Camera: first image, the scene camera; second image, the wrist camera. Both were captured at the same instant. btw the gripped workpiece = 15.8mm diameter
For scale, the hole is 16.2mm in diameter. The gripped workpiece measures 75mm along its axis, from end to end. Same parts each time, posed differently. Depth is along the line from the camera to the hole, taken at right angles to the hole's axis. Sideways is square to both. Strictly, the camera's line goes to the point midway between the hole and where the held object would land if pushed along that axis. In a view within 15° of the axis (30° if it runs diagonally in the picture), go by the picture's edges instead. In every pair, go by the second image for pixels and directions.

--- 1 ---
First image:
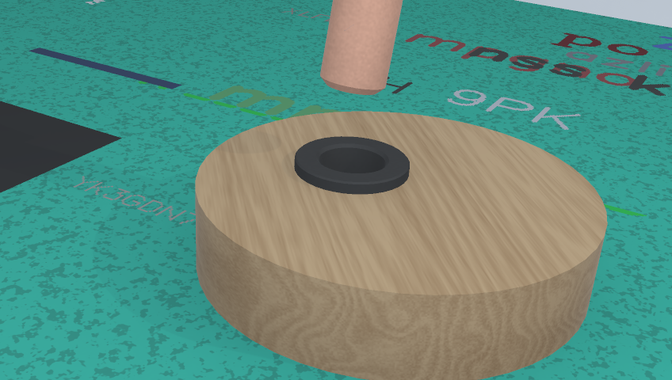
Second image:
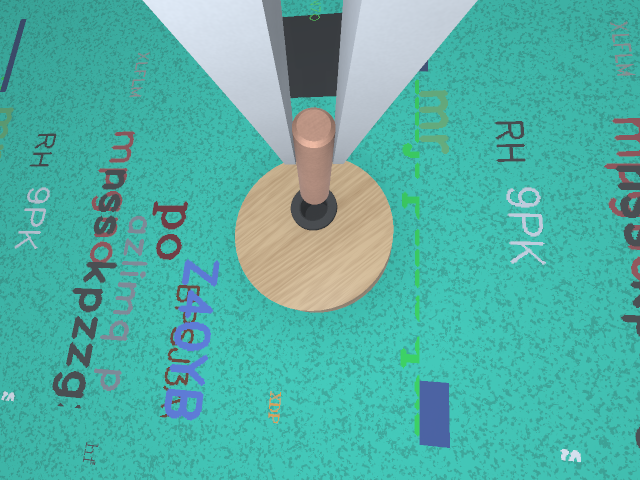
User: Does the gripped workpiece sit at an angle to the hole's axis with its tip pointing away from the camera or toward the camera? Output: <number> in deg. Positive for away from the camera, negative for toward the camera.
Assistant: 7
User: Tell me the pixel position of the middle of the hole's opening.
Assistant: [313, 206]
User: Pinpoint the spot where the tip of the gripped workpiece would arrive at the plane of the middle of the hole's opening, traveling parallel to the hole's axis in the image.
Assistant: [319, 201]

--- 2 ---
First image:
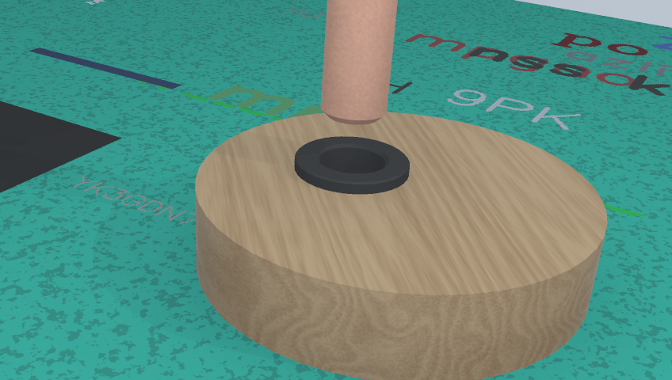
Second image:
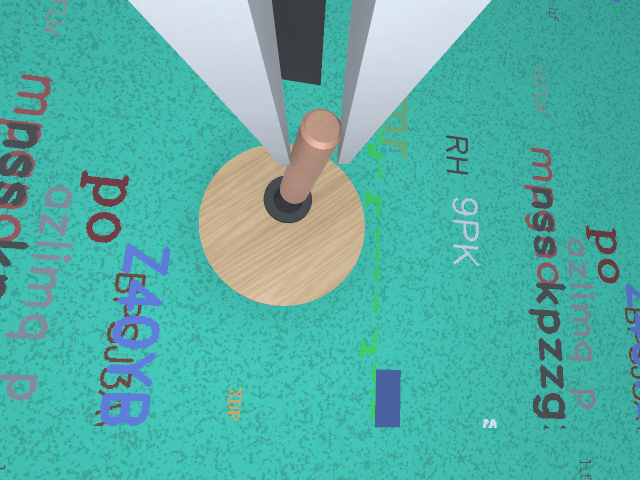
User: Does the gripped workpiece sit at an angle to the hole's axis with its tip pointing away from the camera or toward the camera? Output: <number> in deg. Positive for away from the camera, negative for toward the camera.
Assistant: -1
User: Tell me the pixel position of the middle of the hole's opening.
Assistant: [288, 198]
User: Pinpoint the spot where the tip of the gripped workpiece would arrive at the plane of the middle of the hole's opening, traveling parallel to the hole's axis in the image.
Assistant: [292, 195]

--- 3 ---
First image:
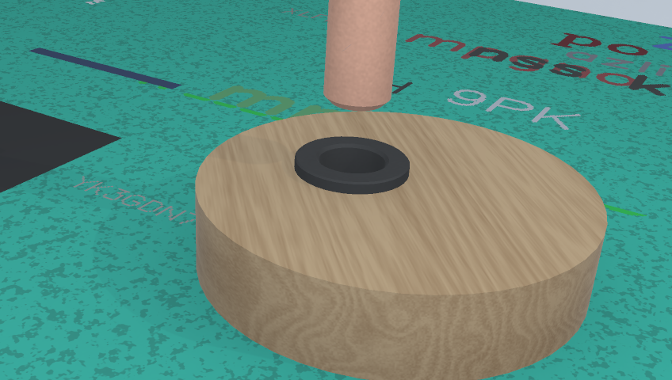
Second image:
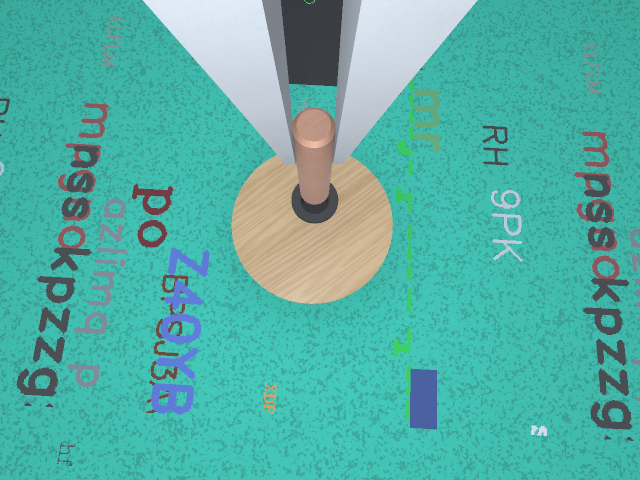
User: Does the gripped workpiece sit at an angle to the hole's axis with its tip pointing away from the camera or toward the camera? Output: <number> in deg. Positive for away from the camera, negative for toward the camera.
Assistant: 0
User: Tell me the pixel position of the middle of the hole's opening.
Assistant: [314, 199]
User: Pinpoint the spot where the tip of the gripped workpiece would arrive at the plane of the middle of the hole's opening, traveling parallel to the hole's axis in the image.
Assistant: [314, 199]

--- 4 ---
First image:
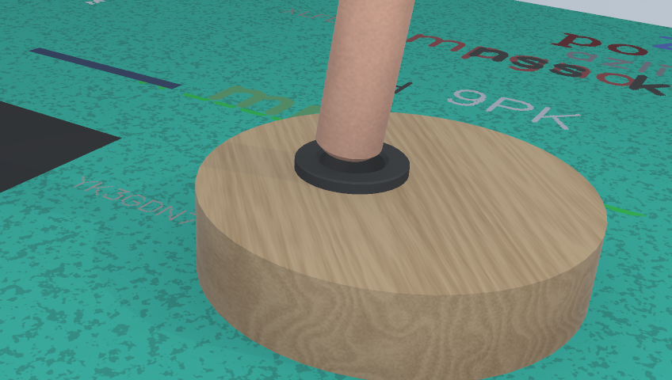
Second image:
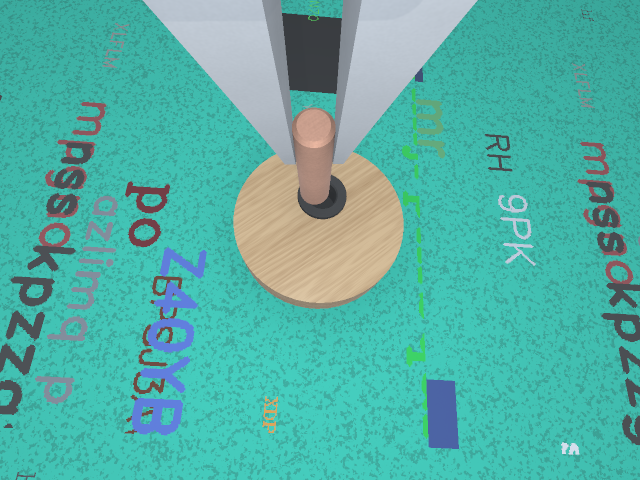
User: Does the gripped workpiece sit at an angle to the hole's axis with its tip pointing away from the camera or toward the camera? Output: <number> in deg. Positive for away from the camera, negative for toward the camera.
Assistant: 8
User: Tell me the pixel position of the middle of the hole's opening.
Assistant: [322, 194]
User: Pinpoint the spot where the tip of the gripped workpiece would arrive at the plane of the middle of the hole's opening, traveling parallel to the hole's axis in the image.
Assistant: [314, 195]
